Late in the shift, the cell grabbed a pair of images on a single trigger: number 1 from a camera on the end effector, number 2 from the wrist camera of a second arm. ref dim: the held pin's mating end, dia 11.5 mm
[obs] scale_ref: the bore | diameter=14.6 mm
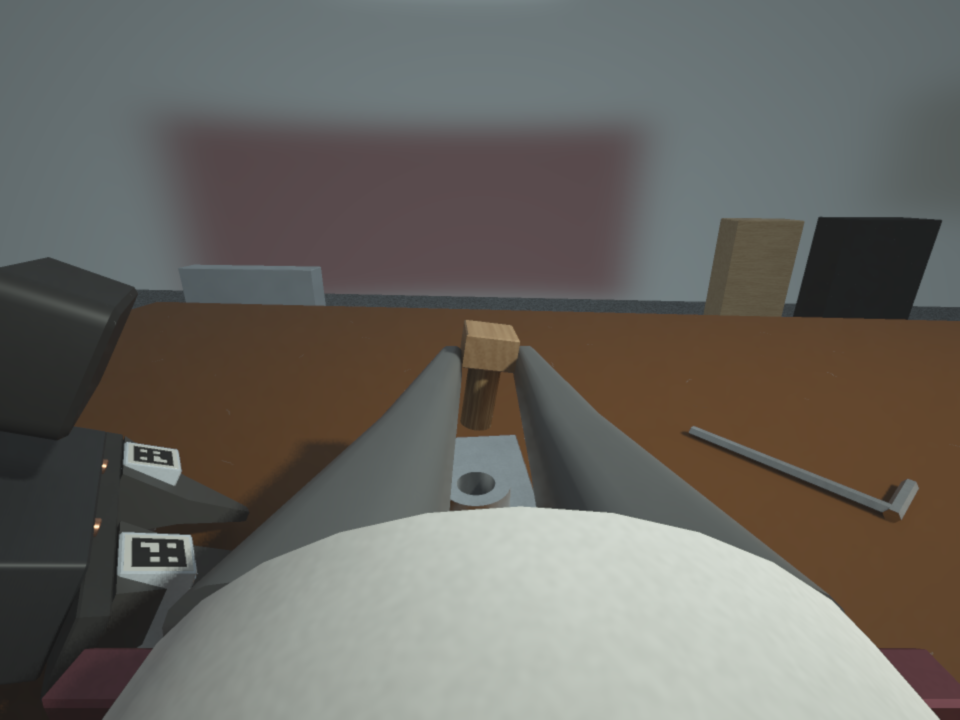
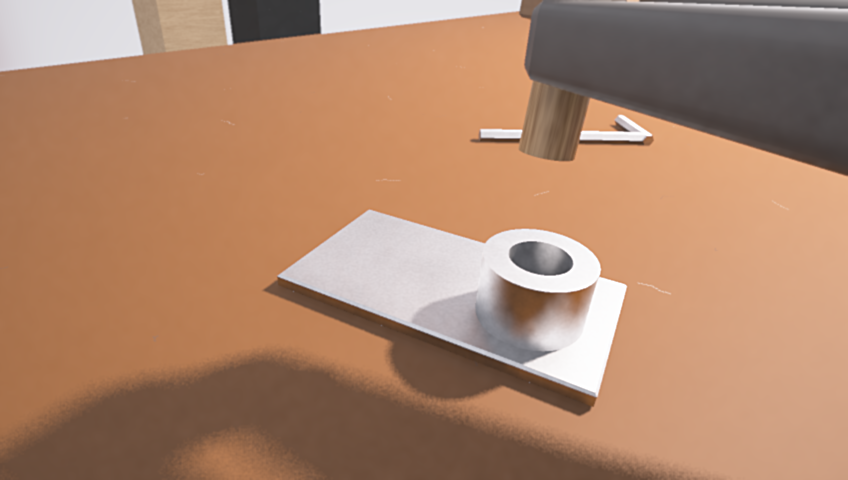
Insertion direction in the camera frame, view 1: [0.00, 0.94, 0.35]

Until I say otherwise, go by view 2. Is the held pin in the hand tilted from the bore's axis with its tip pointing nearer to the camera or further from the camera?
Nearer

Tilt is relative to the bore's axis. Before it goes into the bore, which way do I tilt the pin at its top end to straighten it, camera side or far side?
Camera side
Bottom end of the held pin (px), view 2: [546, 153]
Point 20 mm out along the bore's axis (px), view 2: [557, 175]
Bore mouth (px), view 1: [475, 483]
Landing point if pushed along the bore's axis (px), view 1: [475, 477]

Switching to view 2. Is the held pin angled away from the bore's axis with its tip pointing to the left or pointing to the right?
Left
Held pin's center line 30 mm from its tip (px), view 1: [488, 345]
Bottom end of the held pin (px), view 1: [475, 422]

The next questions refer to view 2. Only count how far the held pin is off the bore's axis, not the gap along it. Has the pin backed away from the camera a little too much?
Yes
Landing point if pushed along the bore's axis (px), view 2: [527, 253]
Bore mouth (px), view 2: [540, 257]
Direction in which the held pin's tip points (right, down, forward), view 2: [-0.14, 0.91, 0.39]
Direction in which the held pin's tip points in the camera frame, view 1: [-0.15, 0.93, 0.35]
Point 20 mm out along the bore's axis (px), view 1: [475, 436]
